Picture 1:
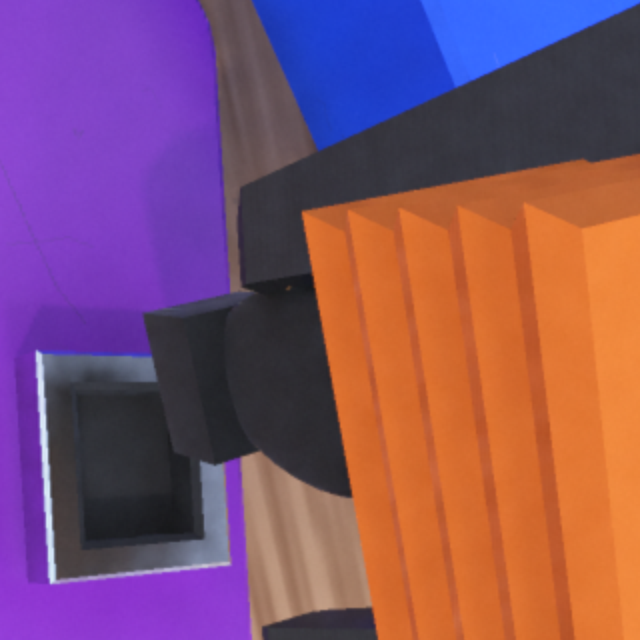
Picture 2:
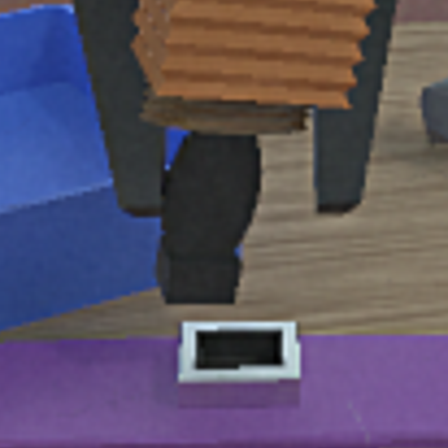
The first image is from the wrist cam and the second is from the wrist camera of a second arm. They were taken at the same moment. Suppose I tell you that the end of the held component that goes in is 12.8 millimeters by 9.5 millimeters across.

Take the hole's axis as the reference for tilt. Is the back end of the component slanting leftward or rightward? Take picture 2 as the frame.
It slants rightward.

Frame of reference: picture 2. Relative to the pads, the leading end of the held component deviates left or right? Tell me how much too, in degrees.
12° left

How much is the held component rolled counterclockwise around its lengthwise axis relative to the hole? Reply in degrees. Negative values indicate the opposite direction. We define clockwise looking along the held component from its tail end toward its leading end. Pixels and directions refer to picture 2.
15

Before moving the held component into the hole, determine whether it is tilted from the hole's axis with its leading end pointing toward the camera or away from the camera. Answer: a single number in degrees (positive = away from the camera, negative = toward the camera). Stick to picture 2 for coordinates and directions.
0

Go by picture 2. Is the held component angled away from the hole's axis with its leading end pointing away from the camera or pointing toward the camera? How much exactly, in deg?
0°

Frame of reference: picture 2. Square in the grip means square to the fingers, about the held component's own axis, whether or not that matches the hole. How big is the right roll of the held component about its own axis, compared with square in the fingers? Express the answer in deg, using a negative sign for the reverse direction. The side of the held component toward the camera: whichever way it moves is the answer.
15

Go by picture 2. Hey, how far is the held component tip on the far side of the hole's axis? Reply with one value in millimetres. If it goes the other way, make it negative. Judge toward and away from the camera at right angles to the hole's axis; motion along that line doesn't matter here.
2.0

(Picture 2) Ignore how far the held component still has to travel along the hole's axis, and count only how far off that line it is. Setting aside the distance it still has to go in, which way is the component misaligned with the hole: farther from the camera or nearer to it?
Farther
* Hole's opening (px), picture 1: (140, 463)
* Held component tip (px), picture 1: (203, 370)
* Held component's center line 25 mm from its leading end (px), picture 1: (355, 399)
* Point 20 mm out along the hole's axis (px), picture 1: (236, 450)
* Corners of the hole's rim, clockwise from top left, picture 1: (79, 389), (189, 389), (197, 532), (88, 541)
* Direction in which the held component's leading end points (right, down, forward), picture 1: [-0.65, -0.15, 0.75]
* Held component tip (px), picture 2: (193, 291)
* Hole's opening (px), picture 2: (239, 348)
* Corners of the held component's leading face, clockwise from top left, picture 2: (155, 277), (220, 278), (232, 305), (165, 304)
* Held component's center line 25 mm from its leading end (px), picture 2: (216, 167)
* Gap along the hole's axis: 11.6 mm
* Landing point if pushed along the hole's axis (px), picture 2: (196, 344)
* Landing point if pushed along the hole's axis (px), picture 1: (151, 384)
